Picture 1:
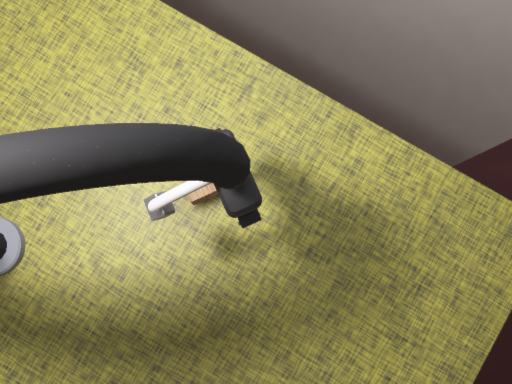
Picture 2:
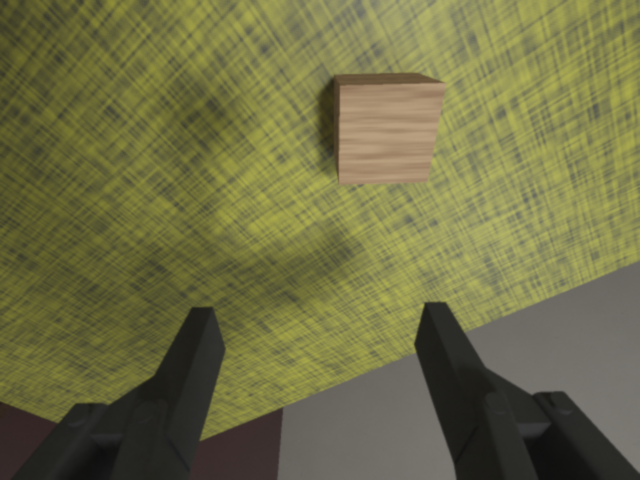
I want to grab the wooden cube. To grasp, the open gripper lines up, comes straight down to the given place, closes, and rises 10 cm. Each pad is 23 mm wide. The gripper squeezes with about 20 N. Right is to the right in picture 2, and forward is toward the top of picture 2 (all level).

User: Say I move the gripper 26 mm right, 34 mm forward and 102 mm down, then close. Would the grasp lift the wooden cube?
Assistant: Yes

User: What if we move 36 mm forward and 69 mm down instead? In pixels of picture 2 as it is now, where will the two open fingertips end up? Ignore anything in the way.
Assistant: (243, 158) and (390, 156)

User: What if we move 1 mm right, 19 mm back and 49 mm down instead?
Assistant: (252, 276) and (385, 273)
